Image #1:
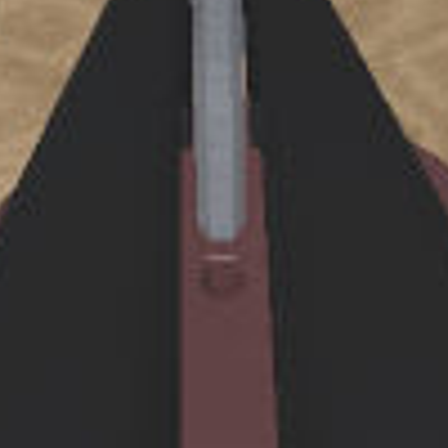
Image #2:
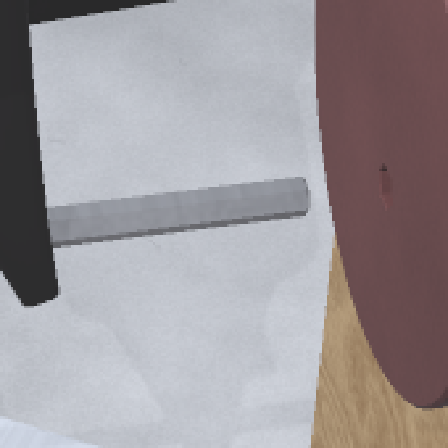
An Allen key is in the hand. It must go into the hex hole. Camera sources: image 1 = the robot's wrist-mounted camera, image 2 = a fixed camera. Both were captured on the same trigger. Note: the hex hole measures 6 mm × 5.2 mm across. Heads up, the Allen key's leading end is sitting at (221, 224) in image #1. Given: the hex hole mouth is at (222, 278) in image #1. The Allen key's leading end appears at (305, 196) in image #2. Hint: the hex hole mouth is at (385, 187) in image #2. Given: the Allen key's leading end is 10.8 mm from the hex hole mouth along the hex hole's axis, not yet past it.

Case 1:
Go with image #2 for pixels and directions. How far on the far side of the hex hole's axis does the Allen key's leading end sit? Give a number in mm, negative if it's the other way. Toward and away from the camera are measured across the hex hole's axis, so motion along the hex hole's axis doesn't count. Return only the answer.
-0.1
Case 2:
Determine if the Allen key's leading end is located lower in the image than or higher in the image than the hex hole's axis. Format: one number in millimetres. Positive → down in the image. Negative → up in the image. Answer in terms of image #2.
-0.1
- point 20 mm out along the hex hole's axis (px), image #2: (236, 205)
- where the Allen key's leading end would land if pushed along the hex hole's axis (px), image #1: (222, 279)
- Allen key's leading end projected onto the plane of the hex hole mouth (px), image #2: (385, 185)
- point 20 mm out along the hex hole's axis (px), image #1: (219, 173)
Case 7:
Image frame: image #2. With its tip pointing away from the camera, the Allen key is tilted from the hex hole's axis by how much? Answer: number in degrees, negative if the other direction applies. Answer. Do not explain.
0
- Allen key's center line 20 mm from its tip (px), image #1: (219, 110)
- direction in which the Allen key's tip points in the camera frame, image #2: [0.94, -0.07, 0.33]
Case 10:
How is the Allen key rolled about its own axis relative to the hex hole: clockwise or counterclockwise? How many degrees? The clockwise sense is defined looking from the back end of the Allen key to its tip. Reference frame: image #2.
0°
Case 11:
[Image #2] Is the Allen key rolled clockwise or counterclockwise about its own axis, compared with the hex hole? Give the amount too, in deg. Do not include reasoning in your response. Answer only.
0°
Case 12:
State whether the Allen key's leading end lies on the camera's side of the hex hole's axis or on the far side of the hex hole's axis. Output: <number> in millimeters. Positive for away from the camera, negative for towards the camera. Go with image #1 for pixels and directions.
-0.2
